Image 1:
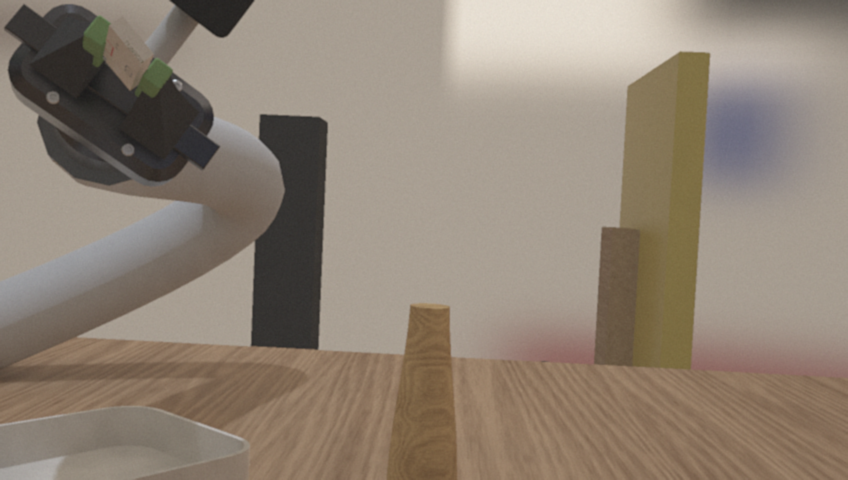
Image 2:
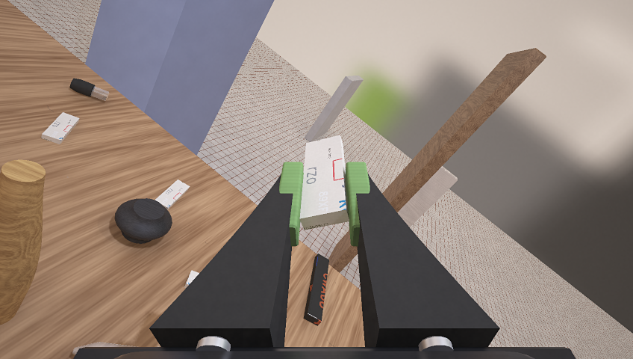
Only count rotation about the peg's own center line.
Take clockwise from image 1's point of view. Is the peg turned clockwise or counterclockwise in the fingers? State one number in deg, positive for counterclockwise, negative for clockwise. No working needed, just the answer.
-15

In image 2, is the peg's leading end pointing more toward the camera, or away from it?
Away

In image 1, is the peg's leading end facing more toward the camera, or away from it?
Toward

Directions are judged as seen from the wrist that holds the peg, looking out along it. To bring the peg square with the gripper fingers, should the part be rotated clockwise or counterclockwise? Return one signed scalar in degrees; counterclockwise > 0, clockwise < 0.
-15

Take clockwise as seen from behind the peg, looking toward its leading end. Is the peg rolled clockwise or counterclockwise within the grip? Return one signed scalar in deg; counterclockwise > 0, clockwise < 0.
15

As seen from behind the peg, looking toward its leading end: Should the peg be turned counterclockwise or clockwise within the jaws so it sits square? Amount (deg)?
Clockwise, 15°
